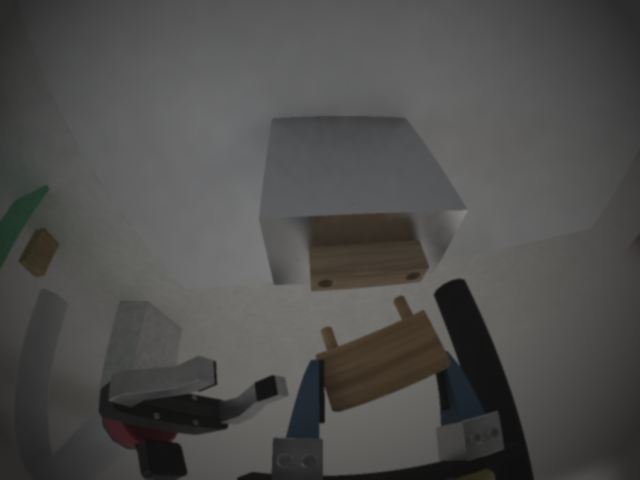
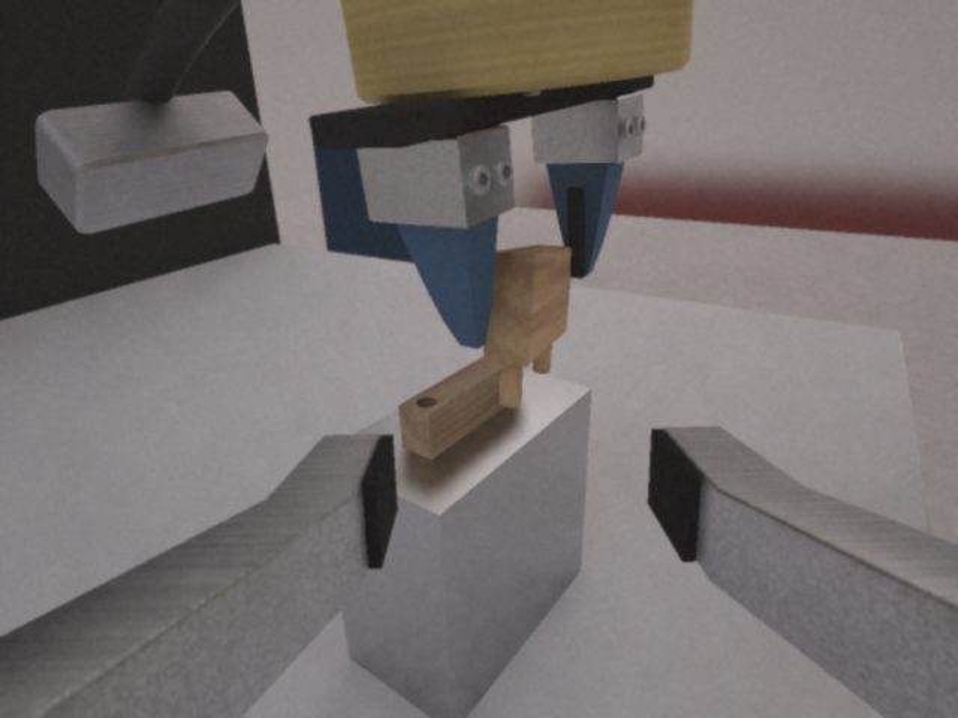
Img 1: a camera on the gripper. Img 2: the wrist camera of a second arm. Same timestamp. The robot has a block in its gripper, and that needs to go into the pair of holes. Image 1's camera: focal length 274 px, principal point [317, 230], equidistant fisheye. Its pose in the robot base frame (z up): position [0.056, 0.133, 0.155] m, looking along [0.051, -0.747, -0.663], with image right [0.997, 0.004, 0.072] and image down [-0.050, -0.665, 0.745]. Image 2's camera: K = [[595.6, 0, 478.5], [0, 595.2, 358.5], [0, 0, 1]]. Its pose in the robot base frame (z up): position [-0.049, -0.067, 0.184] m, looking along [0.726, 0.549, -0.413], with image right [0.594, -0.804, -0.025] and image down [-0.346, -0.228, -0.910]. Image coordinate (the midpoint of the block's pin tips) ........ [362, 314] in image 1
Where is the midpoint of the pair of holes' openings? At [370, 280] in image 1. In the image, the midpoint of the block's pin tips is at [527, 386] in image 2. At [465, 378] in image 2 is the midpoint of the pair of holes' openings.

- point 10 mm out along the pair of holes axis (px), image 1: [375, 302]
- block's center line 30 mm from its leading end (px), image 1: [385, 371]
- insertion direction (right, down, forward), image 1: [-0.07, -0.75, 0.66]
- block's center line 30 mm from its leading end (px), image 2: [534, 283]
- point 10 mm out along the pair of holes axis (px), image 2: [464, 349]
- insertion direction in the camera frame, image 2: [0.02, 0.91, 0.41]
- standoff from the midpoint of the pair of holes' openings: 4.2 mm
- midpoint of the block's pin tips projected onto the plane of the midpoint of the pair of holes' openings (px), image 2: [526, 399]
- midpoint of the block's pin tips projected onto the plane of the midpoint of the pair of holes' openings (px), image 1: [360, 306]
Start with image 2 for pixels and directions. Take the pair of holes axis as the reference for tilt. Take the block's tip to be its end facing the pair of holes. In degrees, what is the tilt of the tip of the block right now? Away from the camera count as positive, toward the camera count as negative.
-11°
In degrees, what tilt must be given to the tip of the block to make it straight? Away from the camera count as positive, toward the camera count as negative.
+11°
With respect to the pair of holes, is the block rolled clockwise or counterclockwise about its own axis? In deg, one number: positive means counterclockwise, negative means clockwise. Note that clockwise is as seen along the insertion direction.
18
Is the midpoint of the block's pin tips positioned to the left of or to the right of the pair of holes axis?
right
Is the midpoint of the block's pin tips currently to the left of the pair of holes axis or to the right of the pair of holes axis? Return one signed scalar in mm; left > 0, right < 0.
-18.7
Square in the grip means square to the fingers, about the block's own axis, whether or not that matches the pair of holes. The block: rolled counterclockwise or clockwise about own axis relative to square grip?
counterclockwise
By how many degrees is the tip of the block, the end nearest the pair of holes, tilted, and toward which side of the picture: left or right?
4° to the left
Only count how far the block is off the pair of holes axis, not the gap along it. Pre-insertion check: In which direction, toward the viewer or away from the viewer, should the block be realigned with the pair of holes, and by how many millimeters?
Away from the viewer, 14.4 mm
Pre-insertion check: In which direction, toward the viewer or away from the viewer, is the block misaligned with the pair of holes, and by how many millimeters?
Toward the viewer, 14.4 mm
